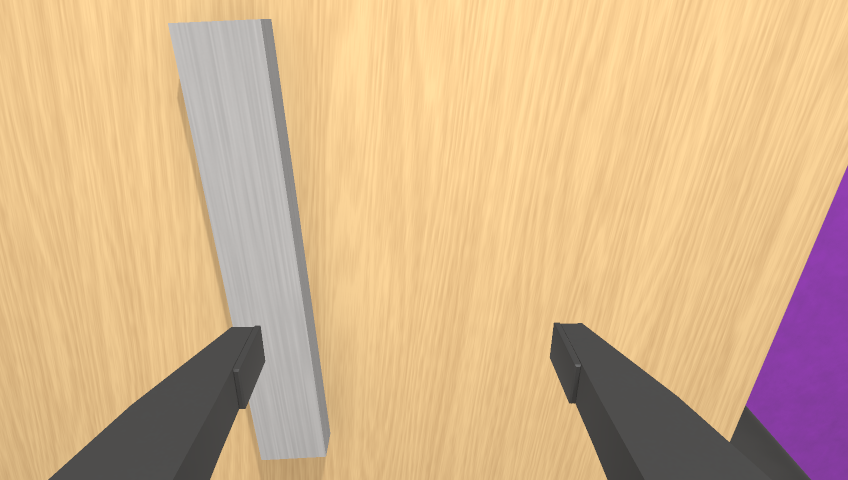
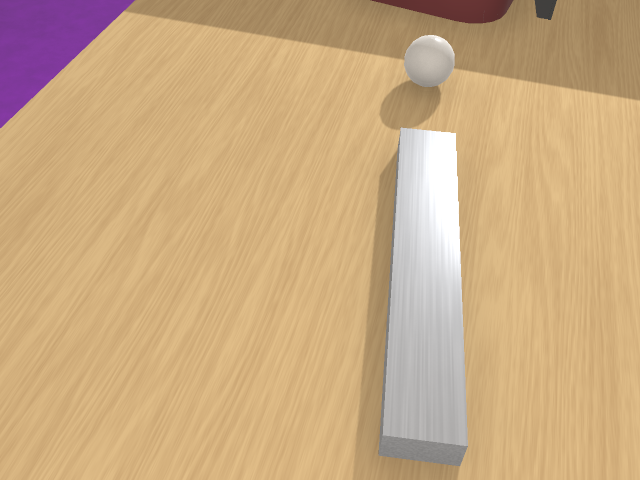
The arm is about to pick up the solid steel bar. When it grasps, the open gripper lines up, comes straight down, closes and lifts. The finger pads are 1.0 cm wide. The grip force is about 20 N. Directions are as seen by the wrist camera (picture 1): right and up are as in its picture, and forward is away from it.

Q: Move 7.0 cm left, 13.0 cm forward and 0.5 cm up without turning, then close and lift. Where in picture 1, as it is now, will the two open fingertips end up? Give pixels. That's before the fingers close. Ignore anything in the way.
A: (202, 278) and (343, 277)

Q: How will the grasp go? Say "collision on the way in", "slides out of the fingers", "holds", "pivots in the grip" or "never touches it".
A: holds

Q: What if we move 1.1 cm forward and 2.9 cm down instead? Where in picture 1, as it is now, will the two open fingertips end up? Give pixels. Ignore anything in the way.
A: (276, 450) and (541, 445)

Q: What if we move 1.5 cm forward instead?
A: (281, 331) and (537, 328)
